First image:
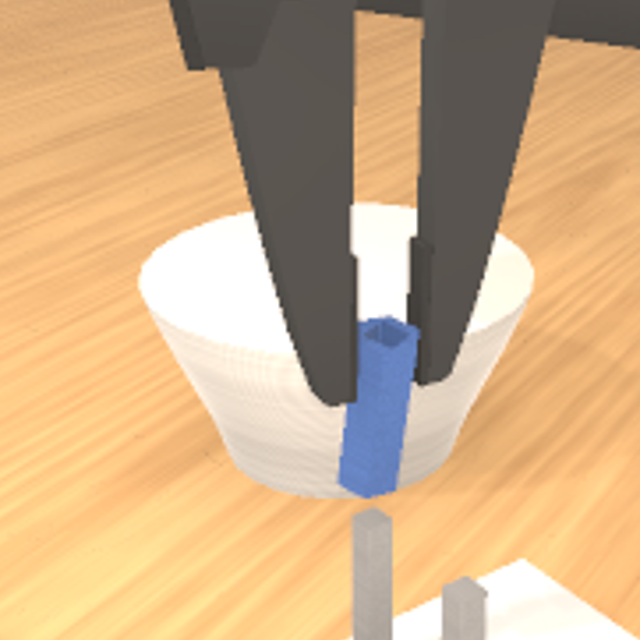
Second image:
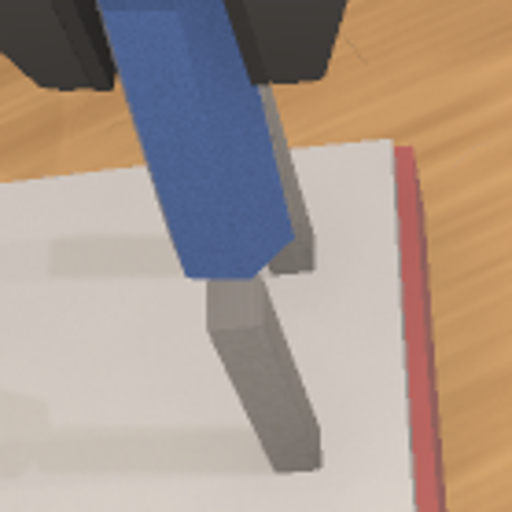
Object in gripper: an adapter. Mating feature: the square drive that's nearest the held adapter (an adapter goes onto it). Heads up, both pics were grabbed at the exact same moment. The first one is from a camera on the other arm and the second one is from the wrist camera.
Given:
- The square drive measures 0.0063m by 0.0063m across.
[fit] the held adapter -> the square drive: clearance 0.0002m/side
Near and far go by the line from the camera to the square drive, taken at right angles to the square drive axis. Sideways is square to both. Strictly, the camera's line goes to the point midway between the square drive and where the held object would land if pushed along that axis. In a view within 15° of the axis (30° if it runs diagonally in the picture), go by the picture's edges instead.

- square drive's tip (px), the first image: (371, 517)
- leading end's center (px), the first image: (367, 478)
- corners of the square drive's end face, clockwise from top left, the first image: (350, 516), (375, 506), (393, 519), (368, 530)
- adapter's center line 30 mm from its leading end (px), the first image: (384, 356)
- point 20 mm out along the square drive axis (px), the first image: (371, 432)
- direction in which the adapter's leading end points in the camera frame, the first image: [-0.13, 0.84, 0.53]
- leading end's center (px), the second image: (231, 238)
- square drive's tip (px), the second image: (234, 302)
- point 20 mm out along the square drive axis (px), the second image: (193, 202)
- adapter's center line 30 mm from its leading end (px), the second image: (169, 11)
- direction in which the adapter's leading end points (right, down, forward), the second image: [0.00, 0.63, 0.78]
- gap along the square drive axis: 10.8 mm
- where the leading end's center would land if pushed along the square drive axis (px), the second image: (251, 290)
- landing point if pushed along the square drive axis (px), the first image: (367, 523)

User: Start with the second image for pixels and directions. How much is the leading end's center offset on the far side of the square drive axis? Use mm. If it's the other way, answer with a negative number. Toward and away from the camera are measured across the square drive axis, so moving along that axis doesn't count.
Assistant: 0.6

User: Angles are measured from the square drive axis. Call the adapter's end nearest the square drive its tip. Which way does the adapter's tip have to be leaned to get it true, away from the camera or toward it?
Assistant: Away

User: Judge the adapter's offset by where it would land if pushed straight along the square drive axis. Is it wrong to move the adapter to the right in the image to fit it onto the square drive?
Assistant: Yes

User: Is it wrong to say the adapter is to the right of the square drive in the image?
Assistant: No

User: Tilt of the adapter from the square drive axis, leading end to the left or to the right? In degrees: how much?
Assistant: left, 3.6°

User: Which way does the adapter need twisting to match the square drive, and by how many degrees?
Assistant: Clockwise, 20.1°

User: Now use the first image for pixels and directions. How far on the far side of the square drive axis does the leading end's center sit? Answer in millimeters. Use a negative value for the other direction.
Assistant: -2.2

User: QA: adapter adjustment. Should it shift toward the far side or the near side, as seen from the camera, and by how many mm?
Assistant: Far side, 2.2 mm

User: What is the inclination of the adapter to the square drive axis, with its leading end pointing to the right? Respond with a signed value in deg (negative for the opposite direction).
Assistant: -6.2

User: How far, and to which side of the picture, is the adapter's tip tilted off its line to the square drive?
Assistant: 6.2° to the left
